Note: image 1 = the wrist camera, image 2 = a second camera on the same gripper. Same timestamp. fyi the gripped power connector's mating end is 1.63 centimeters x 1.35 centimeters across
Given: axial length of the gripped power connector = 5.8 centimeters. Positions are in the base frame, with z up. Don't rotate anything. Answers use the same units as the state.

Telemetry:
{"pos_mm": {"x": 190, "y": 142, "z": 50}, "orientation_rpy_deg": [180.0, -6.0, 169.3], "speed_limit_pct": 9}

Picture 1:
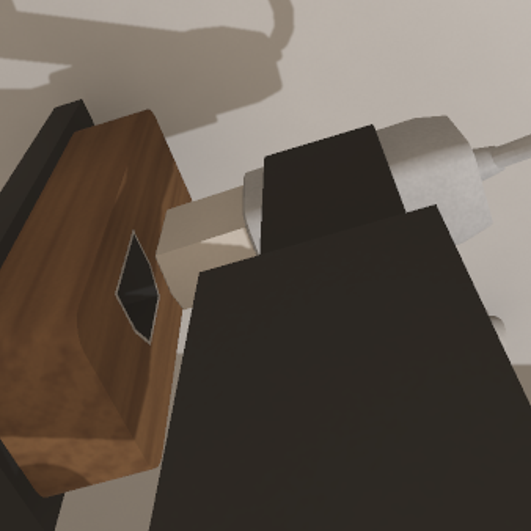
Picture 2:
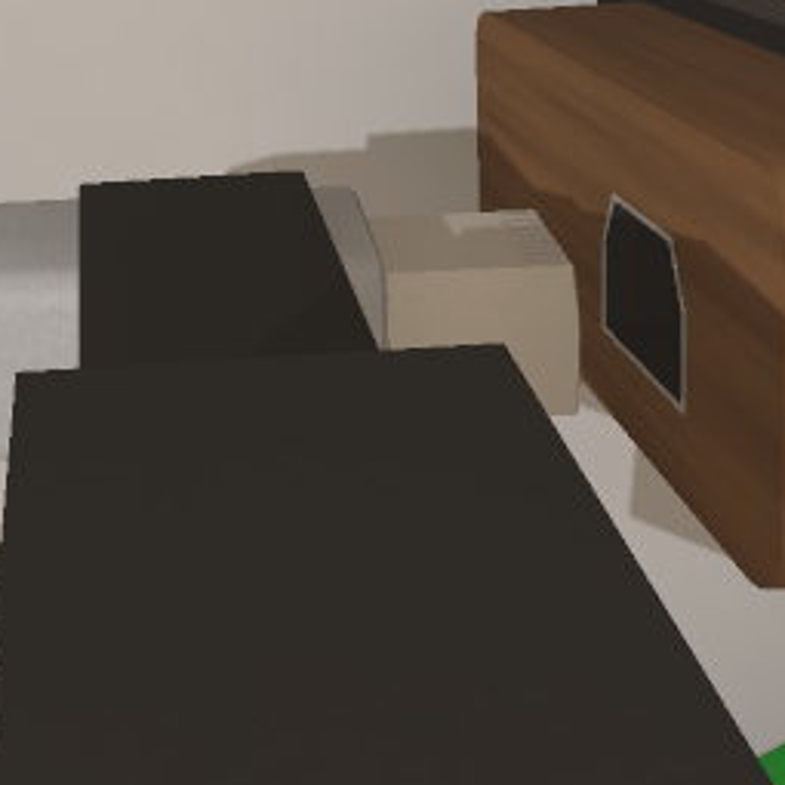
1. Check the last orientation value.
[180.0, -6.0, 169.3]
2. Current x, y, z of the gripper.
{"x": 190, "y": 142, "z": 50}
